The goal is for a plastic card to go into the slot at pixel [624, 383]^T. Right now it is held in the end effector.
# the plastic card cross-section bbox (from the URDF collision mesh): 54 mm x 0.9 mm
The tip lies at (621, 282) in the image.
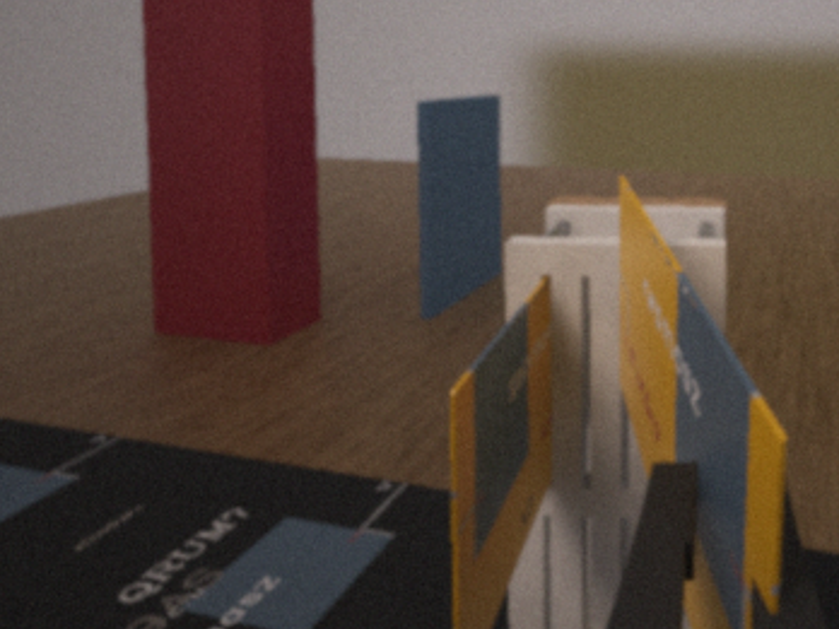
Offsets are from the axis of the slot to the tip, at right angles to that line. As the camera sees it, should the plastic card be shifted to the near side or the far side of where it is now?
the far side
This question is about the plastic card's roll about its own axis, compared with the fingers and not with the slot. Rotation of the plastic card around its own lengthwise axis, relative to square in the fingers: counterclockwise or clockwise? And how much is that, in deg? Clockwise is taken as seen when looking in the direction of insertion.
1.3 degrees clockwise
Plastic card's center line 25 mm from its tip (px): (644, 340)
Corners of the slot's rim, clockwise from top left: (619, 276), (629, 276), (629, 489), (620, 489)
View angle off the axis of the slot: 30.4 degrees
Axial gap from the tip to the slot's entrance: 5 mm
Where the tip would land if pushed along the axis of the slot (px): (624, 275)
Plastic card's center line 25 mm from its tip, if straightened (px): (600, 328)
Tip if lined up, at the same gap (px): (621, 394)
